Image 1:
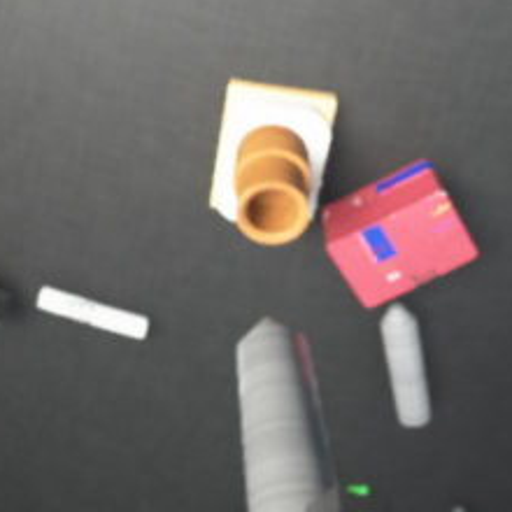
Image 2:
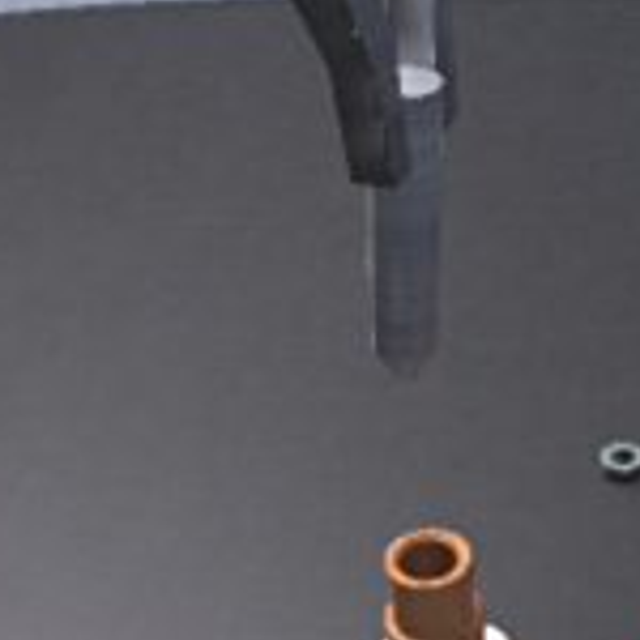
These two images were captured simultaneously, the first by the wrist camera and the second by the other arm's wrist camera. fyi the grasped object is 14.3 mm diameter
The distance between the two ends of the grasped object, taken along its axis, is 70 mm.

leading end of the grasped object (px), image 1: (269, 324)
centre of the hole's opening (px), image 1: (272, 214)
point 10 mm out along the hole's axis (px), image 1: (272, 231)
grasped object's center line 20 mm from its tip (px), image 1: (278, 388)
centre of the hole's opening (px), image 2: (428, 557)
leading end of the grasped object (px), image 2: (405, 375)
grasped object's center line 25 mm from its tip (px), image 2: (404, 278)
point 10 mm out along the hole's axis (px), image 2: (424, 525)
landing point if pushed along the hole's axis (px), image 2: (424, 555)
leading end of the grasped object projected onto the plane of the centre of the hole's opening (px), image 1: (269, 212)
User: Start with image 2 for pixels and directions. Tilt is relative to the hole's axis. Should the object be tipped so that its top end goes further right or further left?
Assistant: left
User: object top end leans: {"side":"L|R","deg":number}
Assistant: {"side":"R","deg":4}
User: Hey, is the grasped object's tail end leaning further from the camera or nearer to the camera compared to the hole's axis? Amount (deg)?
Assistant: 3 degrees nearer
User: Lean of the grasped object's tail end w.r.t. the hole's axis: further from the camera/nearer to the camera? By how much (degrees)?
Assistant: 3 degrees nearer
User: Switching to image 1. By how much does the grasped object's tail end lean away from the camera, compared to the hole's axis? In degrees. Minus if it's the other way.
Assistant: +3
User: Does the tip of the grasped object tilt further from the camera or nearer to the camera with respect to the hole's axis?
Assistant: nearer
